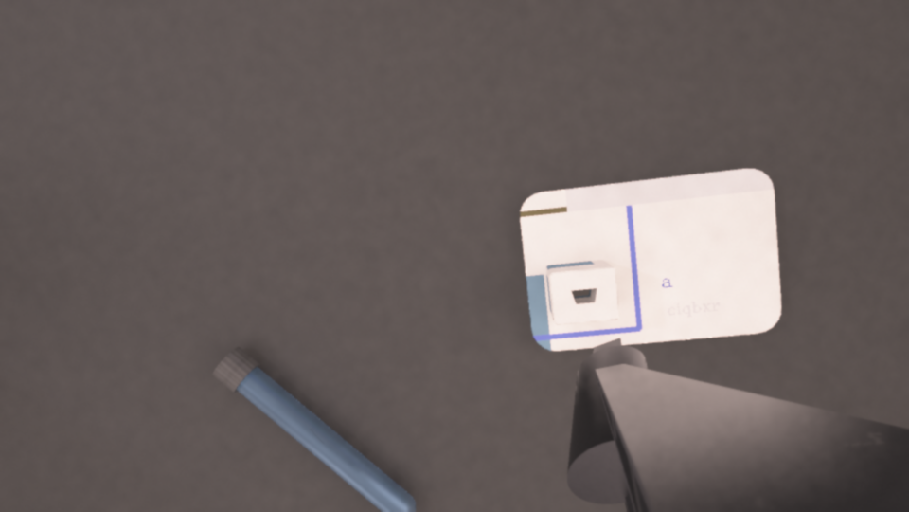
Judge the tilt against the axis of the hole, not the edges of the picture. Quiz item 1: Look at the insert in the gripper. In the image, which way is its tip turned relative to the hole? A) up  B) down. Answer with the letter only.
A

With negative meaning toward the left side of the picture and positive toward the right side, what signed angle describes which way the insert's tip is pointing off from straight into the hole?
+7.9°

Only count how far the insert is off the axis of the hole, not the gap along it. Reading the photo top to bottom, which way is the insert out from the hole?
Toward the bottom

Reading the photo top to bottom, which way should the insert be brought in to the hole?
Toward the top

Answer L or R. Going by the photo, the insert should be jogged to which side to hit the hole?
L

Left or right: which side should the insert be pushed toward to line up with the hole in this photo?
left

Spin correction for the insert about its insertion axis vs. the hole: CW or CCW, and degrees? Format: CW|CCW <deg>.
CW 17.8
